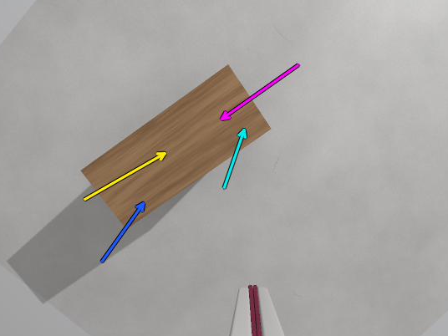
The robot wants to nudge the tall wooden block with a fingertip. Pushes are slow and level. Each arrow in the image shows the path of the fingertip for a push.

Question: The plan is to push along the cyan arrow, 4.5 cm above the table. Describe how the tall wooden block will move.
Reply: It slides, and turns counterclockwise by about 10° (seen from above).

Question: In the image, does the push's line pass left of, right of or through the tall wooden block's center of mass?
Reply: Right of it

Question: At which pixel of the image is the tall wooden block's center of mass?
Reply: [184, 143]

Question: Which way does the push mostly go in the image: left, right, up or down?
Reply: up

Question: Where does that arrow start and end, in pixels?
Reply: From [224, 187] to [244, 130]
